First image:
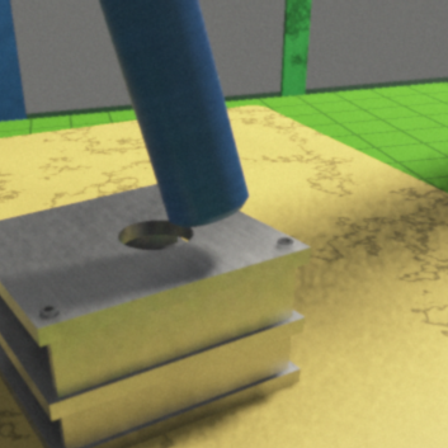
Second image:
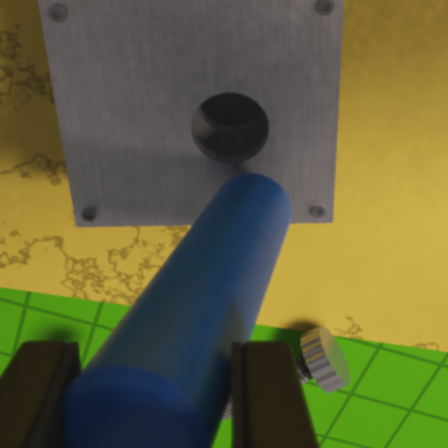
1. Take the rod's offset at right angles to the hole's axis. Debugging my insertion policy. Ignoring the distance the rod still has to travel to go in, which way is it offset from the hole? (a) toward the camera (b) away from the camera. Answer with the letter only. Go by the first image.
a
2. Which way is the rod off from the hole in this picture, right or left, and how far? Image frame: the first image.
Right, 17 mm
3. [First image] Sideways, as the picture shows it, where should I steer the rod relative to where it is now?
Further left
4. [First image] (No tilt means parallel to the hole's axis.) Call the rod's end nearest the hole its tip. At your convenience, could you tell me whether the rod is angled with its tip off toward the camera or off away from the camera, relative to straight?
Toward
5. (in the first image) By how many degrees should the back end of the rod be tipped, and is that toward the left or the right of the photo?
15.3°, toward the right.
